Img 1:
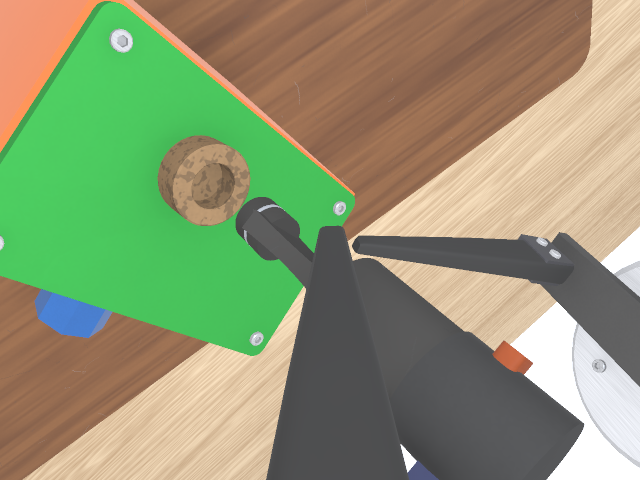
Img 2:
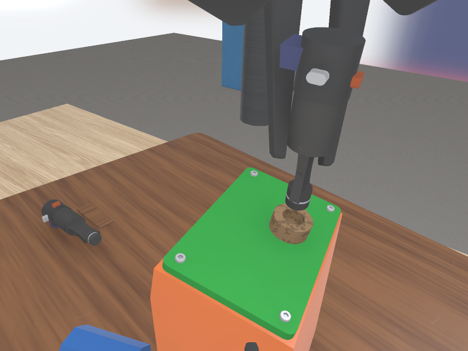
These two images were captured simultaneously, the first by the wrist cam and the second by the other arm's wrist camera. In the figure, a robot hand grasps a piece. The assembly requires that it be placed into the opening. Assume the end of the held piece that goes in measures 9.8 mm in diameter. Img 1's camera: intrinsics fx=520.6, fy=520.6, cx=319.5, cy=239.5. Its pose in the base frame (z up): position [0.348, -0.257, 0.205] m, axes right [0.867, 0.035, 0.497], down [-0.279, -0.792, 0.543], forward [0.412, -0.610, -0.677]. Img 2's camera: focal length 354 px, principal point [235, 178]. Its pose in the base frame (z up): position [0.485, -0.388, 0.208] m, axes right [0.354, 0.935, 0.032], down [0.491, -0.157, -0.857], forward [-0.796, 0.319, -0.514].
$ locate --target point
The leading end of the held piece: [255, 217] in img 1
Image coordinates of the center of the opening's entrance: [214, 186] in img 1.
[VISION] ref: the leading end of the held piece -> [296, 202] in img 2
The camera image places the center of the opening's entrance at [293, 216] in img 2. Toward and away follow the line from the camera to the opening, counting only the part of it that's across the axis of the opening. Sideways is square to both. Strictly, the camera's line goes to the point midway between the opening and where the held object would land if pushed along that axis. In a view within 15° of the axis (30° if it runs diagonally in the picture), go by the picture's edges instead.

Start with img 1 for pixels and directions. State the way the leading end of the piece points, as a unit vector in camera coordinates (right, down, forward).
[-0.60, -0.52, 0.61]
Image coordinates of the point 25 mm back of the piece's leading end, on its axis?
[330, 287]
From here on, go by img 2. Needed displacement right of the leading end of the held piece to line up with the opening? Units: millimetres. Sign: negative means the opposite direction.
1
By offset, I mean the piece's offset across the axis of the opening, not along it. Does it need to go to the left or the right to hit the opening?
right
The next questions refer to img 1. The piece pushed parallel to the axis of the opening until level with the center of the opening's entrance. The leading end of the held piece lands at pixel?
[228, 199]
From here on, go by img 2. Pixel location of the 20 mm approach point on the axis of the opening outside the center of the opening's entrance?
[308, 181]
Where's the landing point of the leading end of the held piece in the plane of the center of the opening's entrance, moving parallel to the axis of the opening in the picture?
[288, 221]
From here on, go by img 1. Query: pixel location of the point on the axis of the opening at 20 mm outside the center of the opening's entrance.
[265, 220]
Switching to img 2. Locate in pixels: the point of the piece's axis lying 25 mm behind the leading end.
[307, 153]
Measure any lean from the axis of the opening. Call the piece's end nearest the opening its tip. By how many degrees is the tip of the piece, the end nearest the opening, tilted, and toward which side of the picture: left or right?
8° to the right
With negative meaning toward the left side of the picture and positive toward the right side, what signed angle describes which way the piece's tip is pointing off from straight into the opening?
+8°
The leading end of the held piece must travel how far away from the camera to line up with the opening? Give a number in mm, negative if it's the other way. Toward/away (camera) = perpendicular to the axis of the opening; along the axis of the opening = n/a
5
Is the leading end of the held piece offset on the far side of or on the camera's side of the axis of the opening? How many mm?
5 mm to the camera's side
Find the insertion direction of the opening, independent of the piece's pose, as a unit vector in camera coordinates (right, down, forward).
[-0.21, 0.79, 0.57]
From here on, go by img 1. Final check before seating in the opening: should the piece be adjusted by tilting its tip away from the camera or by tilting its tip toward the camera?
It should be adjusted by tilting its tip 6° away from the camera.
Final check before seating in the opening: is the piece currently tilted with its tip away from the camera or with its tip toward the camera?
It is tilted with its tip 6° toward the camera.
